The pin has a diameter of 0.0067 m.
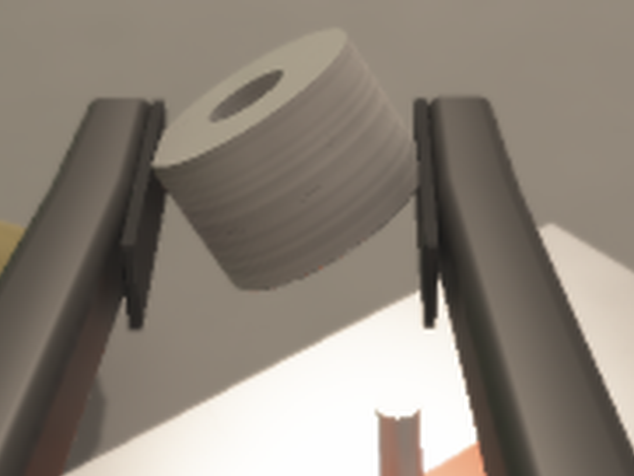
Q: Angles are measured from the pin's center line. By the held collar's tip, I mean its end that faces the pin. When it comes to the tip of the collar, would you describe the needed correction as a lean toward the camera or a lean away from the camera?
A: Away
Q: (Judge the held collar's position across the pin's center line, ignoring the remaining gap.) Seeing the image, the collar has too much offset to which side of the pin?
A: The left
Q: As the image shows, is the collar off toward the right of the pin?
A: No
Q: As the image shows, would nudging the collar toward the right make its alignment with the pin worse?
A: No
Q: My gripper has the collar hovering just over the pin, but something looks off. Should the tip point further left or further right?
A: Further left.
